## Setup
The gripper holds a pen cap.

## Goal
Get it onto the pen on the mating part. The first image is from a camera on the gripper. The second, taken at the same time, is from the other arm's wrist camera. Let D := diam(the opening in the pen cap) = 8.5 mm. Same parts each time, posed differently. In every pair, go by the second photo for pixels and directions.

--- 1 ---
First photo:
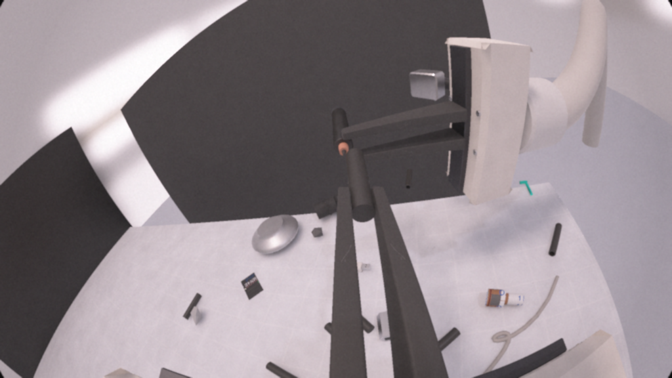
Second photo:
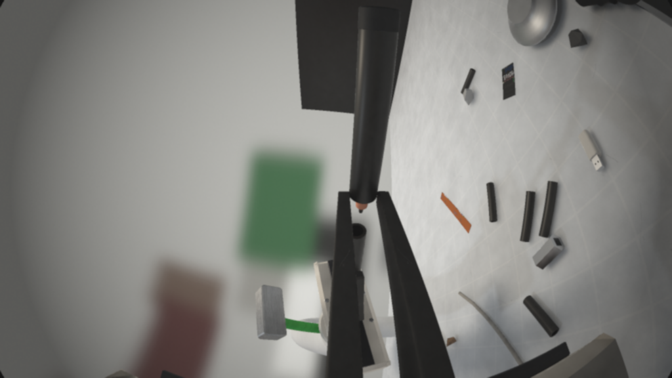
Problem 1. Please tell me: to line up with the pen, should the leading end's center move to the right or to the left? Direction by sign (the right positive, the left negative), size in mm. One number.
1.1
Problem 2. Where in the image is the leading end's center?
[356, 230]
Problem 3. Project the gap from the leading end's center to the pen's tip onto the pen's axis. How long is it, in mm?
8.6 mm

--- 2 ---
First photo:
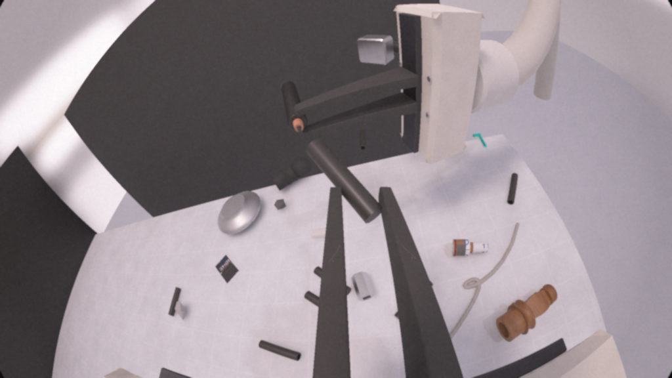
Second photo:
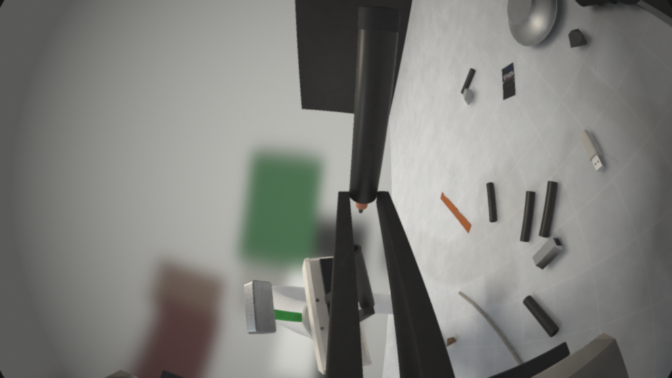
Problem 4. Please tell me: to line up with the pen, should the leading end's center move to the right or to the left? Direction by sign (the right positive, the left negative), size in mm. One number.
2.3
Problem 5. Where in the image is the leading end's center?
[352, 249]
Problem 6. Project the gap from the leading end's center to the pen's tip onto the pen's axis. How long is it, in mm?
28.9 mm
